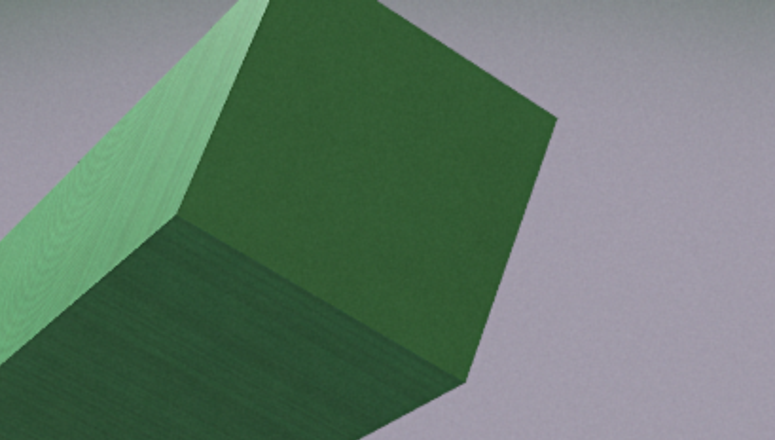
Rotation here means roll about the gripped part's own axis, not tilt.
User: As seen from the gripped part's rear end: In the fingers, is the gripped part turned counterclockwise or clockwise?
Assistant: counterclockwise

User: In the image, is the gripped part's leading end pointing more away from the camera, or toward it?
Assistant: toward
